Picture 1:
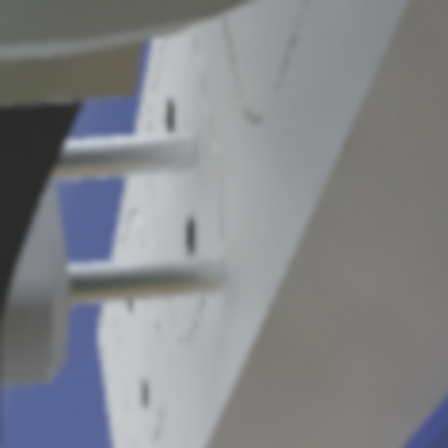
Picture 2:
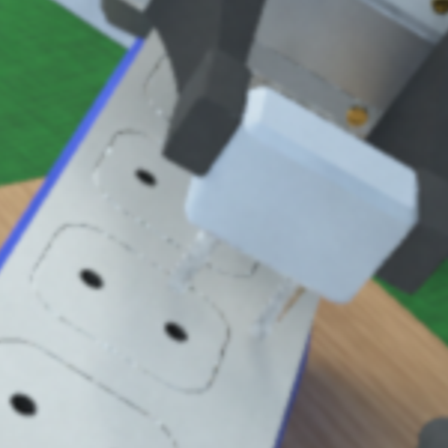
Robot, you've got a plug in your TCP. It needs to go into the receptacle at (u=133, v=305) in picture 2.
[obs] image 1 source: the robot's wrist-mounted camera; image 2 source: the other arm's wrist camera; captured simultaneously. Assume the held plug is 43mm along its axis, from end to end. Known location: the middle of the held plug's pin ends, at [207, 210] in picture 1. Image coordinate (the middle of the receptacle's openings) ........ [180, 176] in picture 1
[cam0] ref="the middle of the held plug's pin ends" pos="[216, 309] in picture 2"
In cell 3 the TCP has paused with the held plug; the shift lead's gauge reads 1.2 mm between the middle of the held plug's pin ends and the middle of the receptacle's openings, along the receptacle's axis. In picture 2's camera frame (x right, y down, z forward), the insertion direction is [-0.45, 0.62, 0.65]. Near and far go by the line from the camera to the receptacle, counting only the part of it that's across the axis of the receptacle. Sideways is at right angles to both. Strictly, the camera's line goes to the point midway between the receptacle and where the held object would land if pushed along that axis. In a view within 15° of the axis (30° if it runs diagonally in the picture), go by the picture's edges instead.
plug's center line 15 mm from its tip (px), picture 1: [80, 219]
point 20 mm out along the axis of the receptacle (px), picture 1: [30, 187]
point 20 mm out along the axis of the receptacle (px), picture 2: [186, 231]
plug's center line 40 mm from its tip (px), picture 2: [329, 160]
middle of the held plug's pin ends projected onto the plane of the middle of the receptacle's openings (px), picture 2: [213, 313]
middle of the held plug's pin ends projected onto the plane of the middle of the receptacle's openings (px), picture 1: [217, 209]

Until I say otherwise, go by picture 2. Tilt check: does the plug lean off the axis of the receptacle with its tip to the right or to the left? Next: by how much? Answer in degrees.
0 degrees

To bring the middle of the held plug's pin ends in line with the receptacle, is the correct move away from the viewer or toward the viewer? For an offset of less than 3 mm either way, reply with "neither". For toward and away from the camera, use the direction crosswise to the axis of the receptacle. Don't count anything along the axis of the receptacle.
toward

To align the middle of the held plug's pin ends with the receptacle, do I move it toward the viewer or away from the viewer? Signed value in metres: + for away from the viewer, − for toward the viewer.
-0.0138

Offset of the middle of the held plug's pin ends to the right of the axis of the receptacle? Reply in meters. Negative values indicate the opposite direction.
0.0133

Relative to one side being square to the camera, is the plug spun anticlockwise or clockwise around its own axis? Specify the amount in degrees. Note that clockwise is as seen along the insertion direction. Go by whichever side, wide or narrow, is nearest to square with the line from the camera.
anticlockwise, 15 degrees
